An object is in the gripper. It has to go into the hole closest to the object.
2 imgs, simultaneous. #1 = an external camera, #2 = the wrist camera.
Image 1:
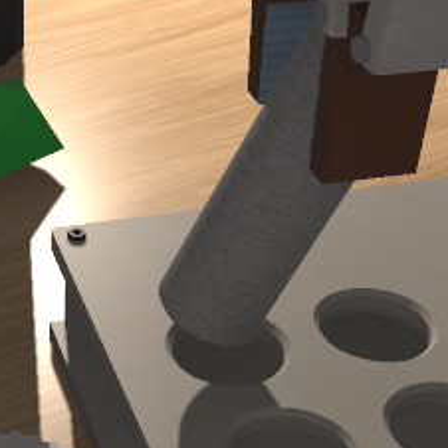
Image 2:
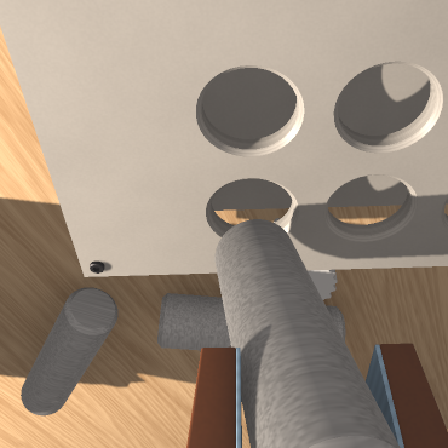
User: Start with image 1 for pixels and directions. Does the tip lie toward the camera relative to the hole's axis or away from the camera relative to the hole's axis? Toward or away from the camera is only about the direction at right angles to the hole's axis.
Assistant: toward
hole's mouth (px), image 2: (252, 213)
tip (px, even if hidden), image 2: (253, 252)
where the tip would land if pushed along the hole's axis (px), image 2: (252, 228)
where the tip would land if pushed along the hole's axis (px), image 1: (200, 350)
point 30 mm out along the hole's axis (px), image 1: (238, 234)
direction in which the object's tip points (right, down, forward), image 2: [-0.15, -0.29, 0.94]

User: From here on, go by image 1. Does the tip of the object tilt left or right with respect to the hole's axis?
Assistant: left

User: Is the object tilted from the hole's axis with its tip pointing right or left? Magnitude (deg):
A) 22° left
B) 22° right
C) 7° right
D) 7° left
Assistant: A
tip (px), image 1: (202, 314)

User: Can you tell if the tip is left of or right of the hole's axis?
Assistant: left

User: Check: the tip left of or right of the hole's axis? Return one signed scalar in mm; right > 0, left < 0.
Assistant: -6.1
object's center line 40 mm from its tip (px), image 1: (288, 175)
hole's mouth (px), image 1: (228, 345)
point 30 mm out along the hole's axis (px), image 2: (255, 295)
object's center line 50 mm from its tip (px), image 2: (292, 365)

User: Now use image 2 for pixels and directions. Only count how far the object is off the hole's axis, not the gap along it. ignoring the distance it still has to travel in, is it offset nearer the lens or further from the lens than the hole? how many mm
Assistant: further from the lens, 6.6 mm
